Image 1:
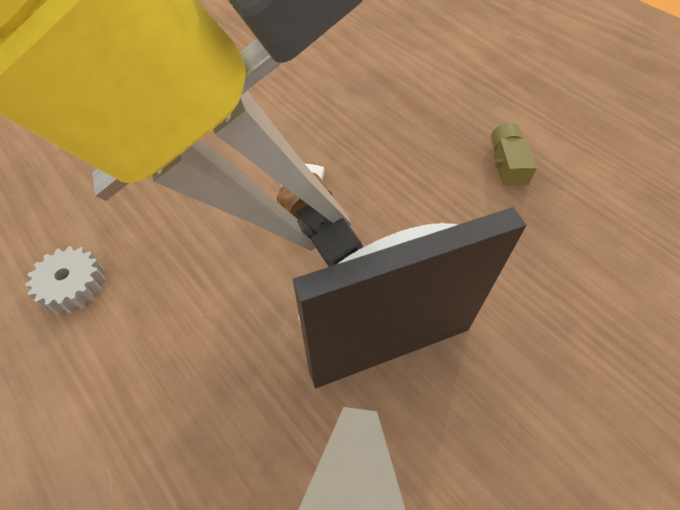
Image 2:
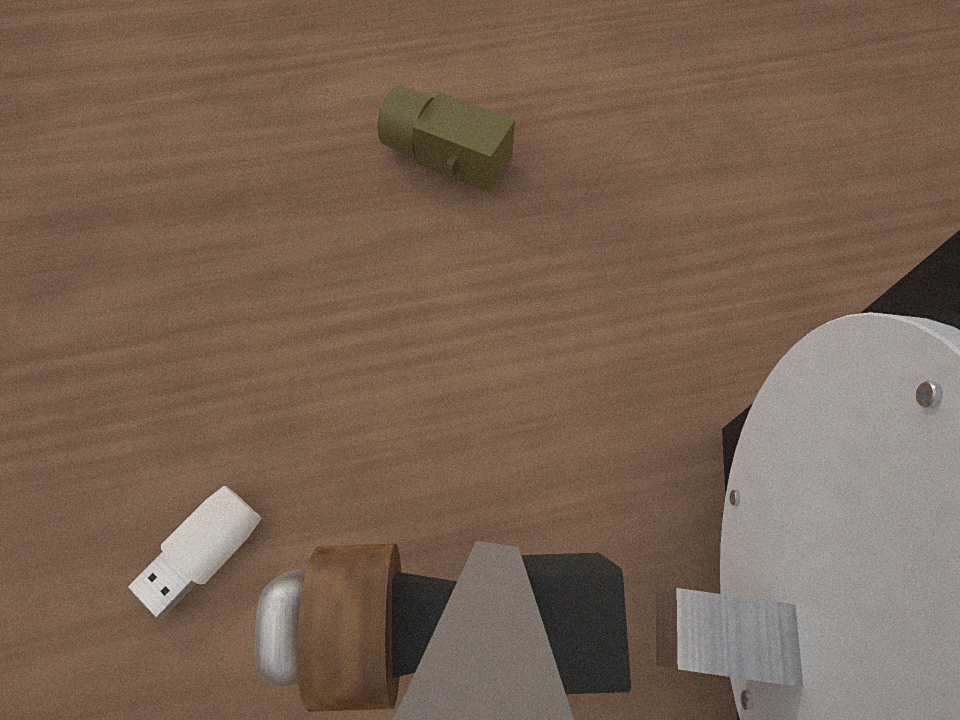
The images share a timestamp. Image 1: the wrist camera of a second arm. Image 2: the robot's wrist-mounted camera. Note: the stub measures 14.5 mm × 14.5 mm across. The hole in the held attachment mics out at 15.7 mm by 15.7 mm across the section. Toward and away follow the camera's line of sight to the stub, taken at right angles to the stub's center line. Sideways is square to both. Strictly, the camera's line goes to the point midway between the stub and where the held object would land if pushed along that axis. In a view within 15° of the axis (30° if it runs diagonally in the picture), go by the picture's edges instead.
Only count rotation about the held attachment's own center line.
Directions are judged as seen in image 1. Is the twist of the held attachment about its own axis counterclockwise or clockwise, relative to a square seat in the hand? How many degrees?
14.1° clockwise
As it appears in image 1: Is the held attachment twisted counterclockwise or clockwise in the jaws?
Clockwise
